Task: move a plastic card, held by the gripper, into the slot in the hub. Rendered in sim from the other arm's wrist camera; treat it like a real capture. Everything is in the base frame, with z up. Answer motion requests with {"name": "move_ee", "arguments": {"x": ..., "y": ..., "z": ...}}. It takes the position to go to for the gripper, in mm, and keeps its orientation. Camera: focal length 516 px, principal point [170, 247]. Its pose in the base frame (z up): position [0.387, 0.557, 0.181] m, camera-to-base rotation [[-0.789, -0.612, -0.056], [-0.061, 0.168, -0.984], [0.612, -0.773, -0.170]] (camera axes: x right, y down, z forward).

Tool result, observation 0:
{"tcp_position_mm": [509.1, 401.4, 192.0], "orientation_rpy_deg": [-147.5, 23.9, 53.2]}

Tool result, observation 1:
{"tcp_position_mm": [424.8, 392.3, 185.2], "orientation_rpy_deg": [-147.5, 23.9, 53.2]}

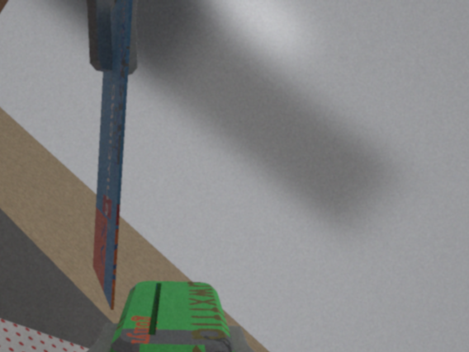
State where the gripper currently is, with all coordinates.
[424.8, 392.3, 185.2]
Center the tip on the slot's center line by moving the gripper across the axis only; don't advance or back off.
{"name": "move_ee", "arguments": {"x": 410.0, "y": 401.5, "z": 196.2}}
